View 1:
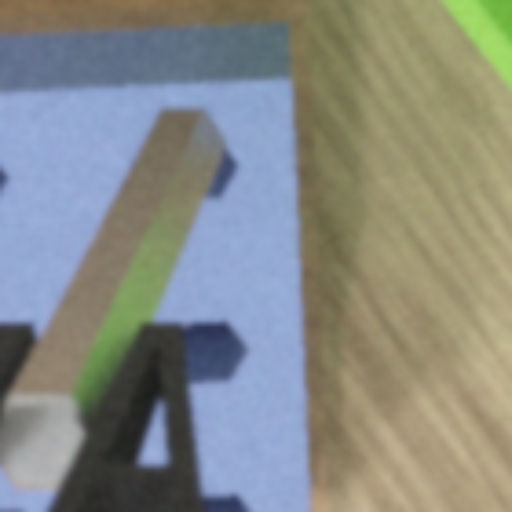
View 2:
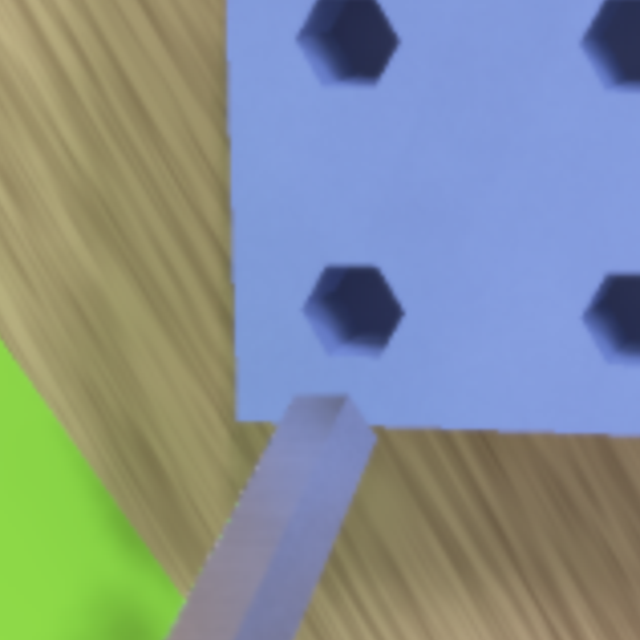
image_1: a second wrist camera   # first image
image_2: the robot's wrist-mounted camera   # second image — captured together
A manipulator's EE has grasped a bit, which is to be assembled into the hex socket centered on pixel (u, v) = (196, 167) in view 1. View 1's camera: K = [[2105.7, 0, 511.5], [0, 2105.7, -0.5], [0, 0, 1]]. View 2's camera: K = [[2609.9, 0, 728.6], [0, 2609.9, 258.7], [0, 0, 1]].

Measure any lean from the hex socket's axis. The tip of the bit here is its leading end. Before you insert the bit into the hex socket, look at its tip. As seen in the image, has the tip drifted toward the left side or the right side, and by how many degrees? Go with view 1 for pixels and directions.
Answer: The right side, 8 degrees
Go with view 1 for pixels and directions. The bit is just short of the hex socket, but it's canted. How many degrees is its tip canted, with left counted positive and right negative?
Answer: -8°
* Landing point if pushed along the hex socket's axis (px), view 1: (187, 97)
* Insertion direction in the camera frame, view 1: [-0.12, -0.38, 0.92]
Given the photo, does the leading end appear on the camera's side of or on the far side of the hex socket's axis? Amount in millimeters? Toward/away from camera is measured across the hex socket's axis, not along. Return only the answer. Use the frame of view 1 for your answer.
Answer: Camera's side, 9.0 mm
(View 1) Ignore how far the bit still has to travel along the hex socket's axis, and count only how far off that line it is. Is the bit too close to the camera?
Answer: Yes.
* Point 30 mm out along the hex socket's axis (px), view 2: (248, 377)
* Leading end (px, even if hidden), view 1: (185, 140)
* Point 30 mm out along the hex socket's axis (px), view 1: (192, 299)
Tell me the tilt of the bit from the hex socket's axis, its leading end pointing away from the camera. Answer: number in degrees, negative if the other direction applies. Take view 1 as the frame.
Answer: 6
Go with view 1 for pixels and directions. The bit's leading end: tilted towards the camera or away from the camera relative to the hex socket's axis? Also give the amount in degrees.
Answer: Away, 6 deg
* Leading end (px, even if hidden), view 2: (324, 435)
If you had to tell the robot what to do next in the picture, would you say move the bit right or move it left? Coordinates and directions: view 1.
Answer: I'd say move it right.
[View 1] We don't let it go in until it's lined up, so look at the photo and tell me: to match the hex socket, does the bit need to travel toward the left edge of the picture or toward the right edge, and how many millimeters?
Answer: Toward the right edge, 1.4 mm
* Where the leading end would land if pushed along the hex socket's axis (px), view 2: (360, 407)
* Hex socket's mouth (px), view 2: (353, 311)
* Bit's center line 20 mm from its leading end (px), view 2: (285, 519)
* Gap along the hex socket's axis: 11.3 mm
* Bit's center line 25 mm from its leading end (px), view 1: (145, 226)
